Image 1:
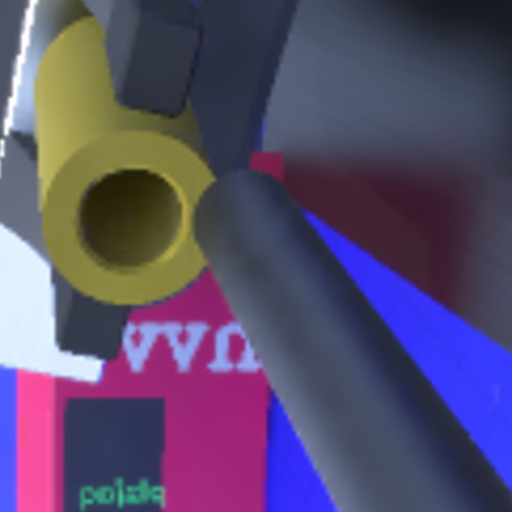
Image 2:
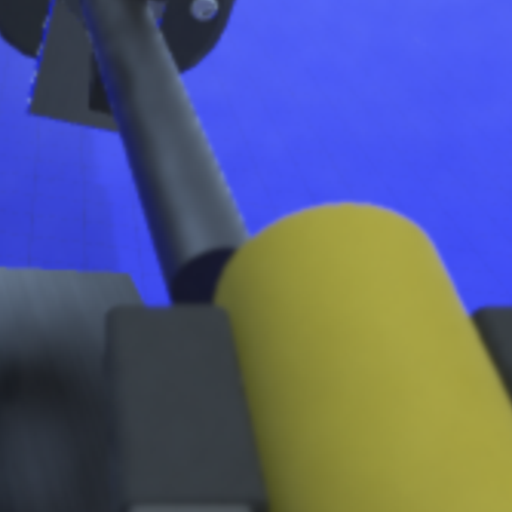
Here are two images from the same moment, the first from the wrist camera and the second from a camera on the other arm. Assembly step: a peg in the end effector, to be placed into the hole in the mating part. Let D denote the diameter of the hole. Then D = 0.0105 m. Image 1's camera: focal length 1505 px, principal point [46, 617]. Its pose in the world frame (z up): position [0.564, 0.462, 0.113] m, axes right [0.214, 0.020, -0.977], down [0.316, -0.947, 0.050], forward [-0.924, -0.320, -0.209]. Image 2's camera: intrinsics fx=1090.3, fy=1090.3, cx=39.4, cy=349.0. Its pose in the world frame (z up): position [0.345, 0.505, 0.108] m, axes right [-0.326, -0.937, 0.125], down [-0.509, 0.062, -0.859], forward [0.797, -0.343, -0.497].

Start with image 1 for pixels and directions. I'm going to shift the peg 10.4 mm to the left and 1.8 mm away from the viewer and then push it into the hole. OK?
No. Swing the peg's tail end 5° to the left and 3° away from the viewer, pivoting on its tip. Then make that move, and slide it straight in.
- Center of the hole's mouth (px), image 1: [132, 220]
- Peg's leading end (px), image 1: [242, 219]
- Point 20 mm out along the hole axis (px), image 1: [147, 303]
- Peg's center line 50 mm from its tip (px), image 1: [392, 457]
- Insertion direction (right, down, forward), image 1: [-0.03, -0.59, 0.81]
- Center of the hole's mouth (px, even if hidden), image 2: [327, 297]
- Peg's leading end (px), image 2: [218, 289]
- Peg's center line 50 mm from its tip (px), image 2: [140, 76]
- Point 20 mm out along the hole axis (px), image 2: [285, 171]
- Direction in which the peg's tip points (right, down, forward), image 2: [0.08, 0.61, -0.79]
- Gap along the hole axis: 12.0 mm
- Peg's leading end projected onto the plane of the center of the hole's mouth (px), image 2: [235, 372]
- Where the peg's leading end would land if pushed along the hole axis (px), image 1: [227, 174]
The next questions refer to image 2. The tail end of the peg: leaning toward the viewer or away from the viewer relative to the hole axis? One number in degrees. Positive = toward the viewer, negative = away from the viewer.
-1
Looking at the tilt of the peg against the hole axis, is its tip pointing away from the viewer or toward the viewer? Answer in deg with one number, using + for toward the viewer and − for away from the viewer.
1
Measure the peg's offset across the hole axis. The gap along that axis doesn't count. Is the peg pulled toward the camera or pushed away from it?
pushed
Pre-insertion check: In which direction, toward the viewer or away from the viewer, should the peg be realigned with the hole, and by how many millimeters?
Toward the viewer, 5.6 mm
